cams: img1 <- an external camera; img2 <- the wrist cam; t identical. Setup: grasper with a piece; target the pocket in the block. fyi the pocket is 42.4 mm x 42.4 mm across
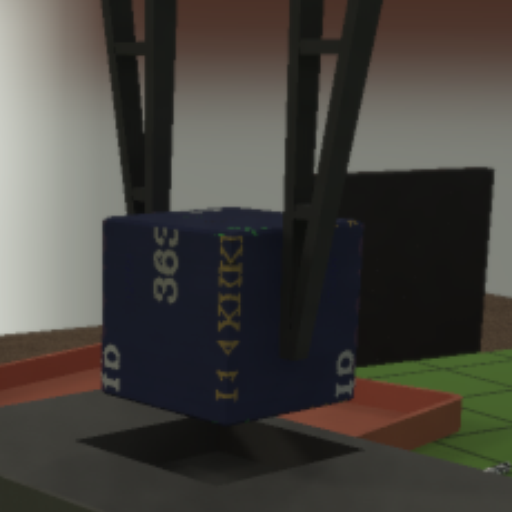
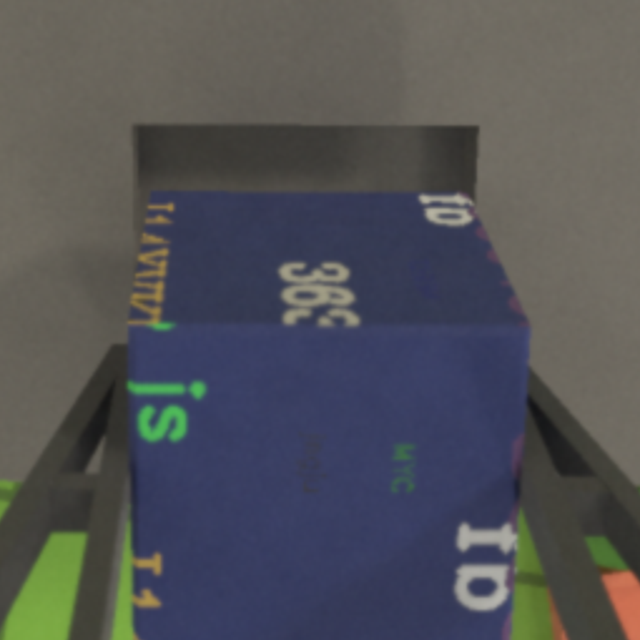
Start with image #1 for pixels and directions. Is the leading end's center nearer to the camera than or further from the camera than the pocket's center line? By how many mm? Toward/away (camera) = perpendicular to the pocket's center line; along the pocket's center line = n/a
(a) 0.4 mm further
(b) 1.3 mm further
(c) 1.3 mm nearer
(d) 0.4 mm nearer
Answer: b

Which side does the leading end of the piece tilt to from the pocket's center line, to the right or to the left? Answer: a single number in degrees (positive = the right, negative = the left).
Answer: 0

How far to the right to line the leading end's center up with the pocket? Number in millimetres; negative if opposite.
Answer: -1.4

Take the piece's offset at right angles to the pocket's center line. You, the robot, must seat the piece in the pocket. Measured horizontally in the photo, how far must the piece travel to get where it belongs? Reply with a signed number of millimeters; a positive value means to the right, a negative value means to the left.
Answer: -1.4 mm

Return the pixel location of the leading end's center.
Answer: (226, 397)

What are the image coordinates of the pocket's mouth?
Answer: (218, 445)

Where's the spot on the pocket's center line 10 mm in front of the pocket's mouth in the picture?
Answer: (219, 398)

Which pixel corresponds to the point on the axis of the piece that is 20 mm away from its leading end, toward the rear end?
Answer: (229, 301)

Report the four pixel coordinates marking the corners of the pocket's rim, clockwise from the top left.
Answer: (73, 440), (219, 411), (365, 449), (216, 486)

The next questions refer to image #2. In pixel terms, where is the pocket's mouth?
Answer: (302, 285)

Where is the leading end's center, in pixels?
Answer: (305, 334)

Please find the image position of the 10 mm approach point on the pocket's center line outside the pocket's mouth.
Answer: (306, 320)

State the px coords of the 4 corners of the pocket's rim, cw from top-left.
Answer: (132, 123), (479, 125), (463, 438), (136, 436)

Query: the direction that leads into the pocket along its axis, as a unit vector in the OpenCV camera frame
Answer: [0.01, -0.25, 0.97]

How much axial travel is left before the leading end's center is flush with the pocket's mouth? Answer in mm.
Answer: 9.8 mm

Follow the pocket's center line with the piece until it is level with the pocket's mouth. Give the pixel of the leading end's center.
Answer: (302, 299)

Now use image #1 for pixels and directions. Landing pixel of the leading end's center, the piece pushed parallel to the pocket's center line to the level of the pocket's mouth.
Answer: (224, 443)

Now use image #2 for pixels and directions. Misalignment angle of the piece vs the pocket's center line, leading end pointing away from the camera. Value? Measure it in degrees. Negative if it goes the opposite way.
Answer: 0
